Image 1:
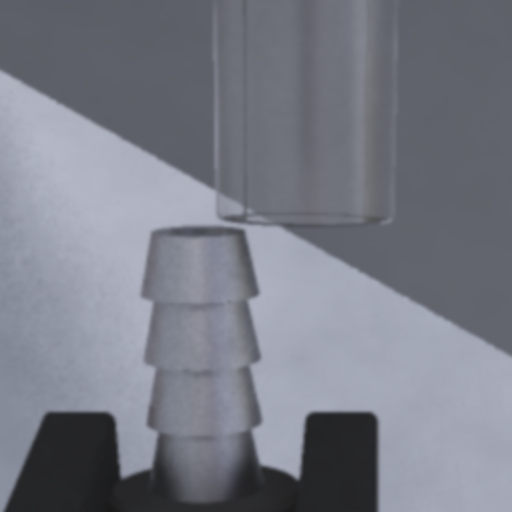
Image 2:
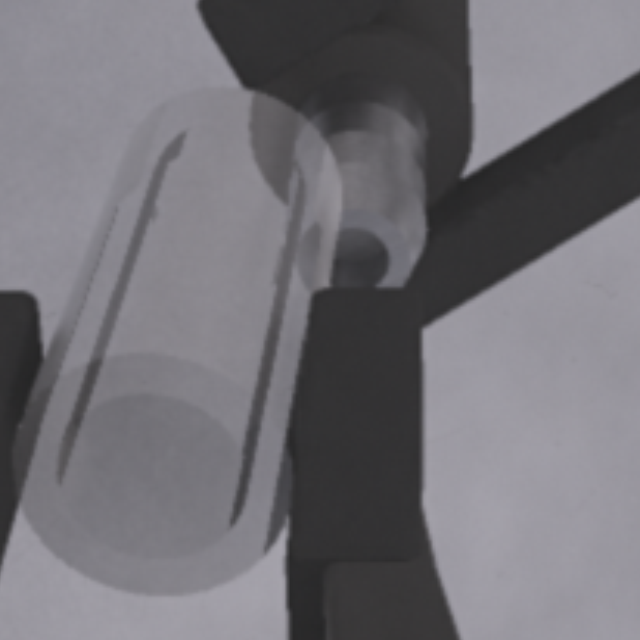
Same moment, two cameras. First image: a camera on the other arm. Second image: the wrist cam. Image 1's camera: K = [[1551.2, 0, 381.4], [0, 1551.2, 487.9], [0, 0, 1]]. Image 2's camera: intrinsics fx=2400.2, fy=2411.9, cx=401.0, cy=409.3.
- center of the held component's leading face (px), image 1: x=305, y=219
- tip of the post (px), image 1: x=198, y=231
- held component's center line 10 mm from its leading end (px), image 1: x=305, y=102
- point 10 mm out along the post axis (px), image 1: x=194, y=110
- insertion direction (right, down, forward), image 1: [0.00, 0.96, 0.28]
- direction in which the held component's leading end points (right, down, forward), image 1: [-0.02, 0.97, 0.25]
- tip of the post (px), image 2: x=353, y=260
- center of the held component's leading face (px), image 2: x=229, y=191
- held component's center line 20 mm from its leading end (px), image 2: x=192, y=327
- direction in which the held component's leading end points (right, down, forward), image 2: [0.05, -0.49, 0.87]
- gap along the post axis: 0.4 mm
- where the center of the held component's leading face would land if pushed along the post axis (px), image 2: x=229, y=188
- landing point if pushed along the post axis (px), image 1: x=305, y=224
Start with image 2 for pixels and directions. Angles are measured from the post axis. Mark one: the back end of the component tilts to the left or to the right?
left
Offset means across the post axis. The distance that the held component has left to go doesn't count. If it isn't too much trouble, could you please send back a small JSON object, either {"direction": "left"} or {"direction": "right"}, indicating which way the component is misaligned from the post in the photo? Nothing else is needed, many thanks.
{"direction": "left"}
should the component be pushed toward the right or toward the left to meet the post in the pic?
toward the right
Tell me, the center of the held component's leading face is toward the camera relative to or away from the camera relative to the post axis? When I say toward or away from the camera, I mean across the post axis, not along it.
toward
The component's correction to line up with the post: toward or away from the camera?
Away
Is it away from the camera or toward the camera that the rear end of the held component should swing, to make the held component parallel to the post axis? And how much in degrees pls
0 deg
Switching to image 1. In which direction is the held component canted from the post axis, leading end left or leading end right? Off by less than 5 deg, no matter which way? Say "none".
none
